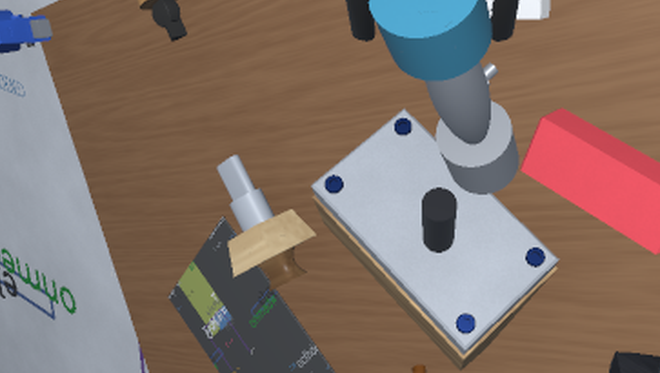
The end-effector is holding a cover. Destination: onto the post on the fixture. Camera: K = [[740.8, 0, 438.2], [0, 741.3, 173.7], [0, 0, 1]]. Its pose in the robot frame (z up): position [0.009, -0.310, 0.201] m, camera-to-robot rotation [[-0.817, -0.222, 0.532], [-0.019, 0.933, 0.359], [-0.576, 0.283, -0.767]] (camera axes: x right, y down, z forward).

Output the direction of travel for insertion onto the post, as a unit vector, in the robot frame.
[0.42, 0.68, -0.60]
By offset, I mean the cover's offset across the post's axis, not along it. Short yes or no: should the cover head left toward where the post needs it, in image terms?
Yes
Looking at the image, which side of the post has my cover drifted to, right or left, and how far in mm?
Right, 10.9 mm
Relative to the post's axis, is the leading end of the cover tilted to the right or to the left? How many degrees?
12 degrees right
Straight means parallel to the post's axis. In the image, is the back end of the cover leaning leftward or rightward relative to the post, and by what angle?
Leftward, 12°
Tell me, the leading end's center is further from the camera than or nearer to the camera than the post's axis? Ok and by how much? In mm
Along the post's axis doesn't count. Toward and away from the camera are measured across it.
8.7 mm further
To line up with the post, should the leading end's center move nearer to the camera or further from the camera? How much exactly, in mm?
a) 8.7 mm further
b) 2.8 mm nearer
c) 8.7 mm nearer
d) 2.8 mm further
c
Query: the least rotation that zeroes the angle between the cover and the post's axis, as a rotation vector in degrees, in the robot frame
[3, -9, -7]
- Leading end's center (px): [483, 162]
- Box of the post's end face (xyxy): [421, 187, 457, 221]
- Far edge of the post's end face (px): [441, 187]
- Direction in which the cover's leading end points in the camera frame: [0.20, 0.39, 0.90]
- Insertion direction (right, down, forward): [-0.01, 0.37, 0.93]
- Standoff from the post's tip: 12.6 mm
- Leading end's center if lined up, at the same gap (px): [439, 188]
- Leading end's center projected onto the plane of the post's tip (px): [481, 179]
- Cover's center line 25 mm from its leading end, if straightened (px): [490, 121]
